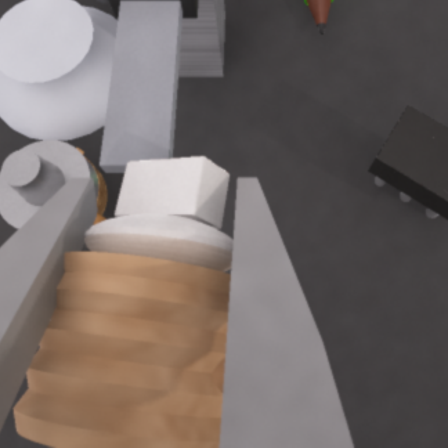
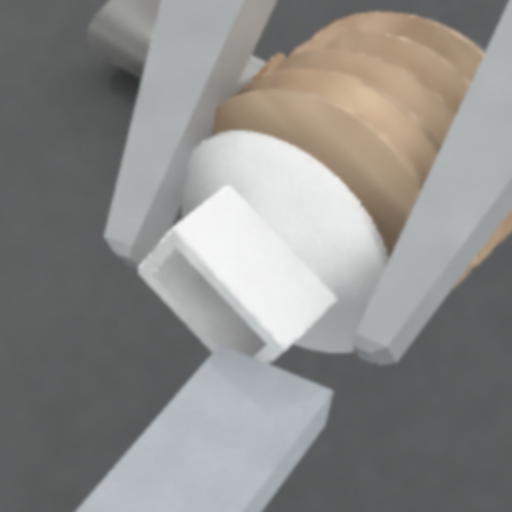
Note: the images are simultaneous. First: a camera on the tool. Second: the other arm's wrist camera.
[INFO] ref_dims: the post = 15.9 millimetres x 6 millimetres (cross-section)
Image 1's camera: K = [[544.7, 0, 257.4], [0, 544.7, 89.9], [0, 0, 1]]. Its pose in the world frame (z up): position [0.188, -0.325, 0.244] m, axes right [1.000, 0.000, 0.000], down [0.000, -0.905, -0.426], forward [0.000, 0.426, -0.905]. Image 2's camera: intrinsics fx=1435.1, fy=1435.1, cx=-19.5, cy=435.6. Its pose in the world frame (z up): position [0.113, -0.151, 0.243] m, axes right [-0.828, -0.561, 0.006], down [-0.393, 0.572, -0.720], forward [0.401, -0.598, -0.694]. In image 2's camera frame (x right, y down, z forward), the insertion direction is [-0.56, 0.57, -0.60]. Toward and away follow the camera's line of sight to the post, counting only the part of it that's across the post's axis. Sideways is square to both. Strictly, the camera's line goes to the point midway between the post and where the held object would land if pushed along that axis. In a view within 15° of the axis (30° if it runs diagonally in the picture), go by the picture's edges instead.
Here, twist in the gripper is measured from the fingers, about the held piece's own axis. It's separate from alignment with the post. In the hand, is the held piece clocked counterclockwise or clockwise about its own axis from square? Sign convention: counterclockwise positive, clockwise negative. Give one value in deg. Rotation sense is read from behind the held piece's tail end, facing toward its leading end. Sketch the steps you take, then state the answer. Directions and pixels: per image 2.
Across its leading end, its midline runs from (152, 249) to (264, 368)
Square in the fingers, that would run from (142, 275) to (277, 344)
So it's rolled about 28° counterclockwise
Answer: 28

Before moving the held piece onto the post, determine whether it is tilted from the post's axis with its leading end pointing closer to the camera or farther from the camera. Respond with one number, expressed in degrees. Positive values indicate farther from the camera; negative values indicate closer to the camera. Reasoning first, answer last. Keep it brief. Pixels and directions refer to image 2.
Leading end at (208, 308)
50 mm back along its center line: (404, 141)
If it were straight, that would be at (362, 136)
The difference has a component of 24.0 px closer to the camera
At about 5.83 px/mm, that's 24.0 / 5.83 = 4.1 mm
Its tail end leans asin(4.1 / 50) = 5° that way, so its leading end points farther from the camera
Answer: 5

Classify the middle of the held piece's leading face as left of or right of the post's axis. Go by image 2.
Left

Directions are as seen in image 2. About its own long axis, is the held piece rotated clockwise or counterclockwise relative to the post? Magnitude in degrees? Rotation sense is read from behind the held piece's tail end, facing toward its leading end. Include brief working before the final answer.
Across its leading end, its midline runs from (152, 249) to (264, 368)
Matched to the post, that would run from (142, 275) to (277, 344)
So it's rolled about 28° counterclockwise
Answer: Counterclockwise, 28°

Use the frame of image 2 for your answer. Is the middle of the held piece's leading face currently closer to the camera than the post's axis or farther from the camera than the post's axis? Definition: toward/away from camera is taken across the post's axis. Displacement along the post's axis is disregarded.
Closer

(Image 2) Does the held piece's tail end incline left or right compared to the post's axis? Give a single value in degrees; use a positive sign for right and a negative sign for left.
6

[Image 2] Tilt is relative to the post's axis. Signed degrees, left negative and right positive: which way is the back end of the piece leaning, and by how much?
+6°
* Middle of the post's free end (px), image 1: (136, 169)
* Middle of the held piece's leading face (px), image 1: (178, 167)
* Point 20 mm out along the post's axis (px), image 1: (127, 256)
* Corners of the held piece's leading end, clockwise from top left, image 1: (126, 161), (204, 155), (231, 174), (156, 177)
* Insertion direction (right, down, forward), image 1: [0.00, -0.90, 0.43]
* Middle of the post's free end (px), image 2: (272, 384)
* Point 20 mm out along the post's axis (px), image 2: (336, 304)
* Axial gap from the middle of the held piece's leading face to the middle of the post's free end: 1.6 mm
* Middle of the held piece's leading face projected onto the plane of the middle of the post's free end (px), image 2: (202, 315)
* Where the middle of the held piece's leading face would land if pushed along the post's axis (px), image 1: (178, 160)
